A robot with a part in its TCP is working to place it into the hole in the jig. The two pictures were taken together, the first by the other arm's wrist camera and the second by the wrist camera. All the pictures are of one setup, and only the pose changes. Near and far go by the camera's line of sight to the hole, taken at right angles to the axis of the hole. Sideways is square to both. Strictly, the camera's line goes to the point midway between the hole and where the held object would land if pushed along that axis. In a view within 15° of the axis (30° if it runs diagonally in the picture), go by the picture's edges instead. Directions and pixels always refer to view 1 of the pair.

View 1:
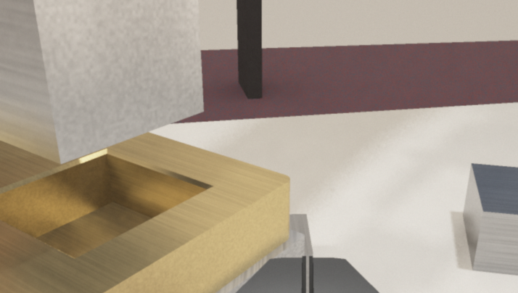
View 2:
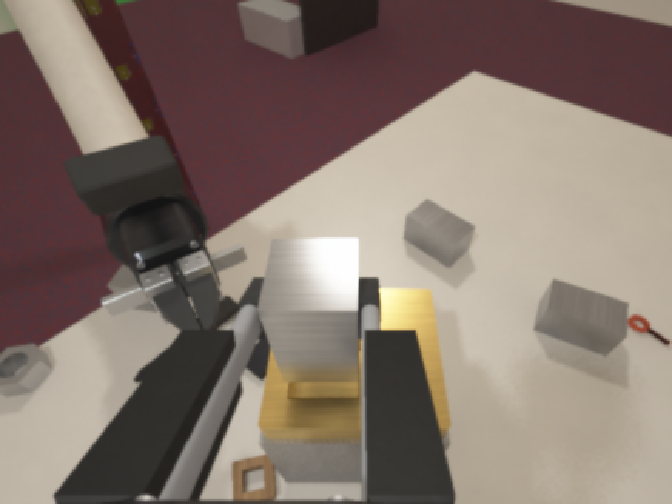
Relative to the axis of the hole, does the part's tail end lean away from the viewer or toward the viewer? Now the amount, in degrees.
0°
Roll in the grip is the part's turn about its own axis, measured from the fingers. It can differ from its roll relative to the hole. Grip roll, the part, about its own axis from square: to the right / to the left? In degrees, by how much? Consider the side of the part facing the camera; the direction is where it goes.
0°
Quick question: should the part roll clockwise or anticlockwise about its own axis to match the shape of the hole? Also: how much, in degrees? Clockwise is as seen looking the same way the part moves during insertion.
0°
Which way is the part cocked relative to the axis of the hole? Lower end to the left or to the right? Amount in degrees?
0°
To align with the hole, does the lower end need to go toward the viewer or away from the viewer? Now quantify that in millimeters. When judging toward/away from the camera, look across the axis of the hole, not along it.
0 mm
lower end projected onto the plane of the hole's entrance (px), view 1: [93, 193]
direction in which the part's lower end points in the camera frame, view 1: [-0.03, 0.91, 0.42]
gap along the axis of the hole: 20 mm

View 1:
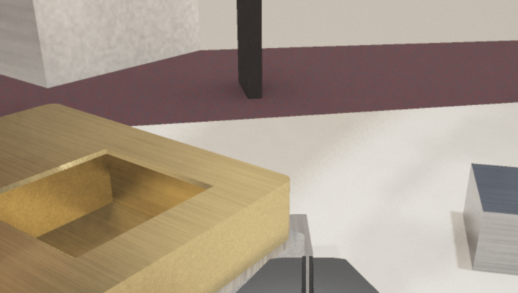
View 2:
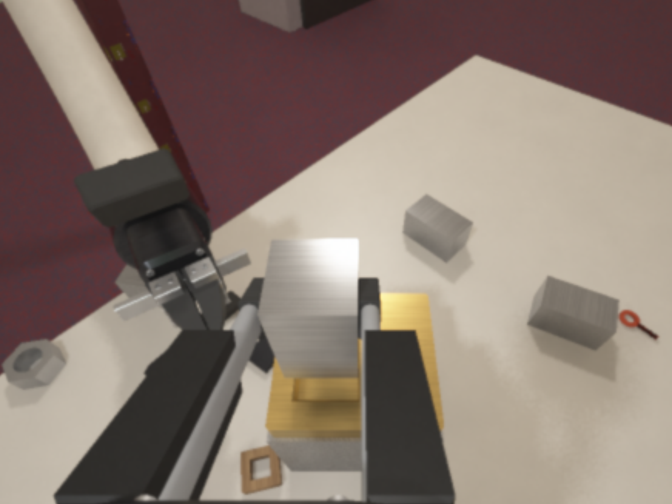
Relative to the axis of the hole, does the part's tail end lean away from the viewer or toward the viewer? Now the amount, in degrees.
0°
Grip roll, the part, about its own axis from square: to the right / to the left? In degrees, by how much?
0°
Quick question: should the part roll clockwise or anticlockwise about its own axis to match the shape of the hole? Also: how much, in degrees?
0°
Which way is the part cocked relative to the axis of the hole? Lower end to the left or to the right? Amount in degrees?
0°
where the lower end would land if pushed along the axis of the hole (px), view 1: [93, 193]
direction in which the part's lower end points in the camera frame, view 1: [-0.03, 0.91, 0.42]
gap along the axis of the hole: 35 mm

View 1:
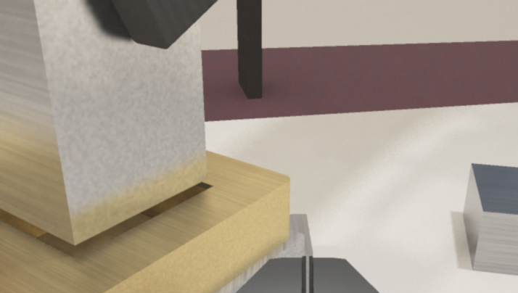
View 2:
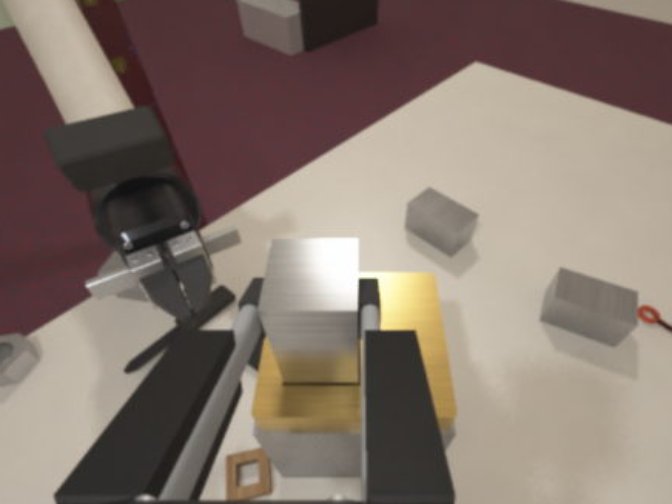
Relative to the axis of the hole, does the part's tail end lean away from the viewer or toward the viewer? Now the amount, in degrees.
0°
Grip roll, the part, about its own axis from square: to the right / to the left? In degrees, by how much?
0°
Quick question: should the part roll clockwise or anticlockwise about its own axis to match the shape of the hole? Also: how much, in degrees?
0°
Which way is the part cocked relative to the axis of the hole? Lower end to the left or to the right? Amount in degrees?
0°
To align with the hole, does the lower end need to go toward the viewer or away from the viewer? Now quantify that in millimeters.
0 mm
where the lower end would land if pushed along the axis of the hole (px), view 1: [94, 193]
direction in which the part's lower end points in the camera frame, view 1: [-0.03, 0.91, 0.42]
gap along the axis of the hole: 2 mm

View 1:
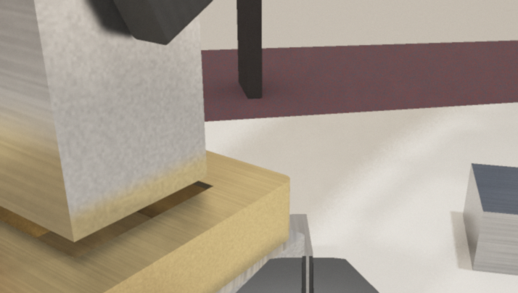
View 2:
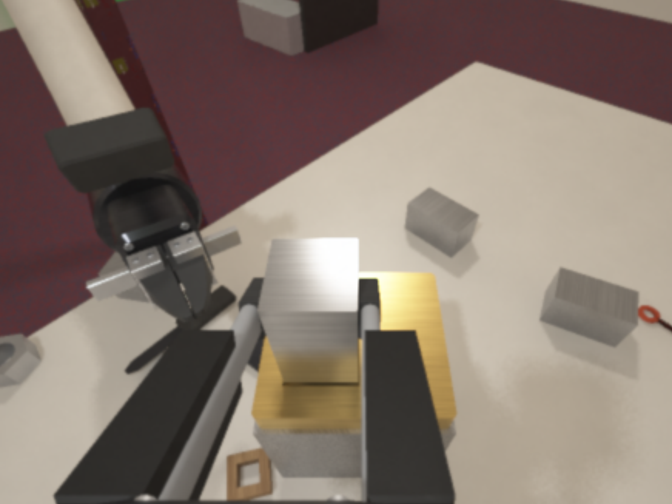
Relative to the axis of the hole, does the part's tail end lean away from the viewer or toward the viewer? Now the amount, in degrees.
0°
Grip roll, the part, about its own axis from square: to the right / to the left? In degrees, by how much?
0°
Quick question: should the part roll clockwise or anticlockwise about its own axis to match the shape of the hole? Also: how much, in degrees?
0°
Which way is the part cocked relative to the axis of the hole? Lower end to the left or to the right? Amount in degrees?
0°
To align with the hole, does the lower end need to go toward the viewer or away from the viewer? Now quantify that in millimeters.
0 mm
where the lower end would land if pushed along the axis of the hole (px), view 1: [93, 193]
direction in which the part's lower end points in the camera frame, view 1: [-0.03, 0.91, 0.42]
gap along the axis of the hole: 3 mm

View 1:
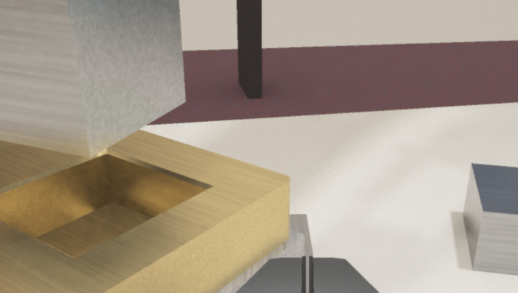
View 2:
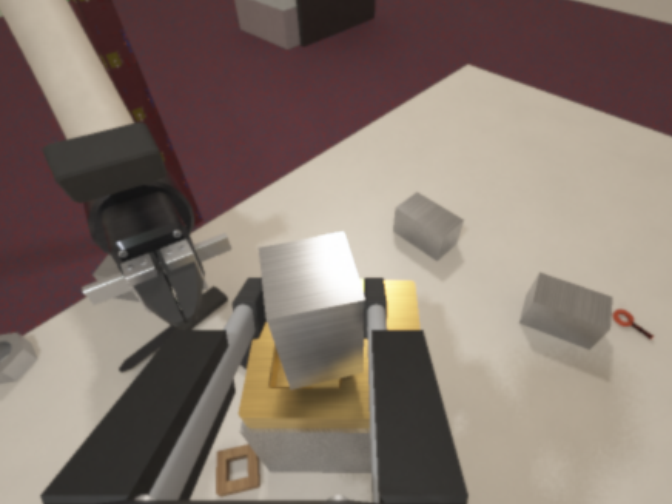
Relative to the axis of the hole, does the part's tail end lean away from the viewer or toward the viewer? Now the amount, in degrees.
toward, 1°
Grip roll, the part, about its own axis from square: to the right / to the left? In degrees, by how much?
right, 14°
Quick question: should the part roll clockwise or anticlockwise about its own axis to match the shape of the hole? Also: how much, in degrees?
clockwise, 14°
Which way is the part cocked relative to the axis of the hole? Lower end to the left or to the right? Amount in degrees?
0°
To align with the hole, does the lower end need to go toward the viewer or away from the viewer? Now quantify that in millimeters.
toward, 11 mm
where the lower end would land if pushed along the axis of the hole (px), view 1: [85, 177]
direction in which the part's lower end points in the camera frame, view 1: [-0.03, 0.90, 0.44]
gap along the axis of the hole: 17 mm
